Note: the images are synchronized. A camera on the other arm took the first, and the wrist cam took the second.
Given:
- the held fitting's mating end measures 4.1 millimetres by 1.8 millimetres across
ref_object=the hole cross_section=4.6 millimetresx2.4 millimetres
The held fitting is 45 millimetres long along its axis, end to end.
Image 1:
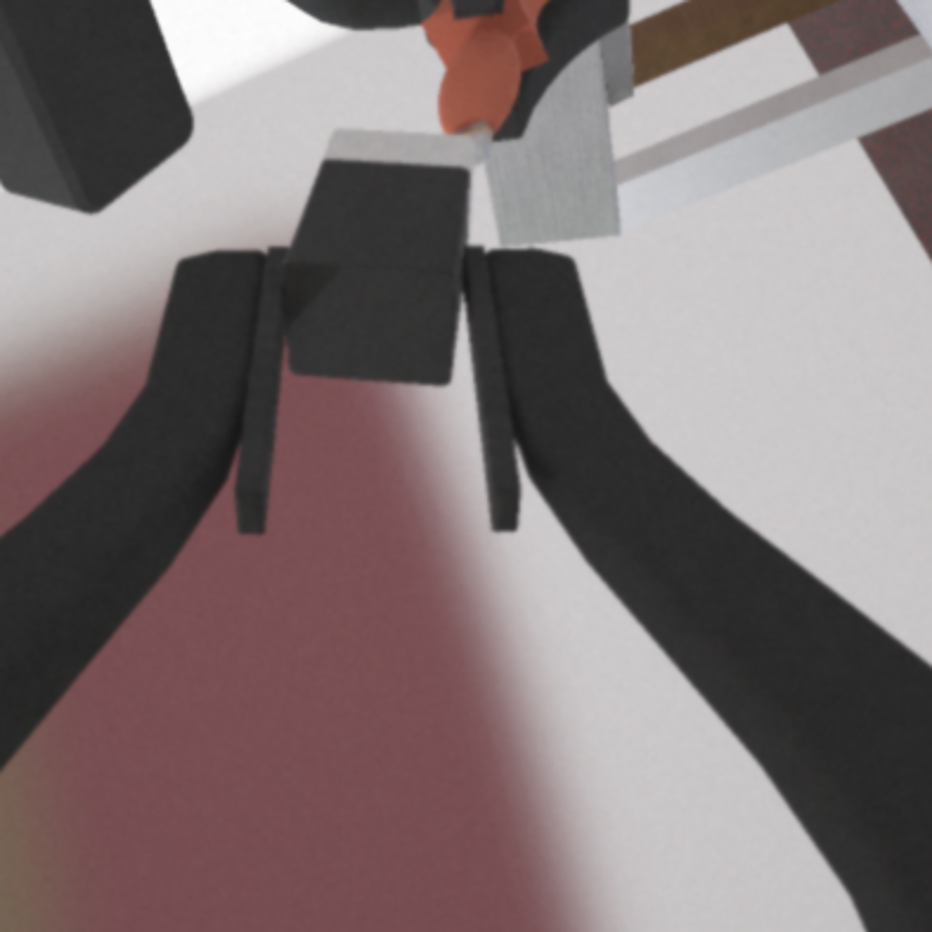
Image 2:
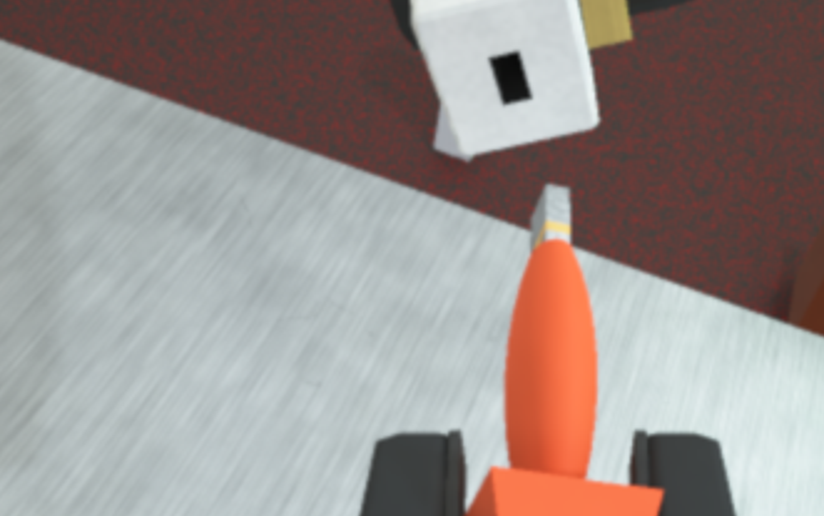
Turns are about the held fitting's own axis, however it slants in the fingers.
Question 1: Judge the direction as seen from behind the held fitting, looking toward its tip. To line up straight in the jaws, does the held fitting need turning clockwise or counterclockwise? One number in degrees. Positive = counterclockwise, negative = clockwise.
17
